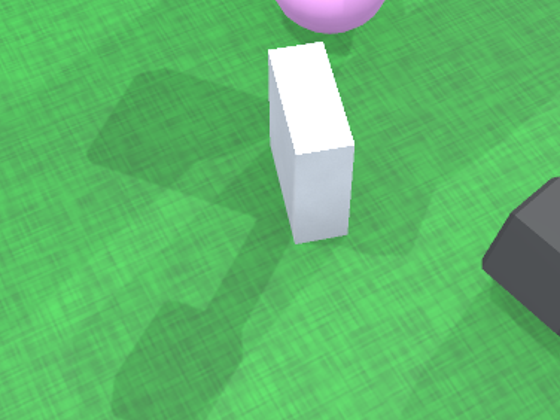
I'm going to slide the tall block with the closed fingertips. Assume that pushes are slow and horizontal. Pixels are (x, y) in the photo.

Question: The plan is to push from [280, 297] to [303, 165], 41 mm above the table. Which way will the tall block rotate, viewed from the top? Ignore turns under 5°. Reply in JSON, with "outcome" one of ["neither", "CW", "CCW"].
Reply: {"outcome": "neither"}

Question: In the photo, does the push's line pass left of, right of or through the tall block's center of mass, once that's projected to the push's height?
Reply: Through it
